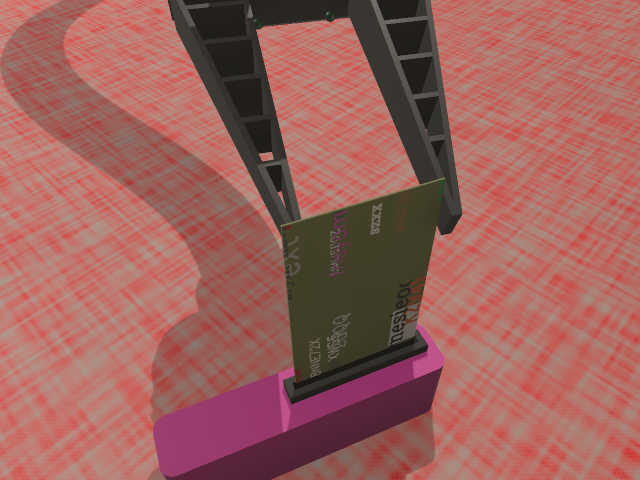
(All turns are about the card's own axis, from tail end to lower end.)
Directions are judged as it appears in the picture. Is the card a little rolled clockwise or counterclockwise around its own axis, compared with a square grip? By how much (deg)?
Counterclockwise, 9°

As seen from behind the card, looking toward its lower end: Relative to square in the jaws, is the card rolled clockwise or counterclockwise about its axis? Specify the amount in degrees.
Counterclockwise, 9°

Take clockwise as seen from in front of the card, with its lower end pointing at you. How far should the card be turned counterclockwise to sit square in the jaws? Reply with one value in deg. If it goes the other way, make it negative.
9
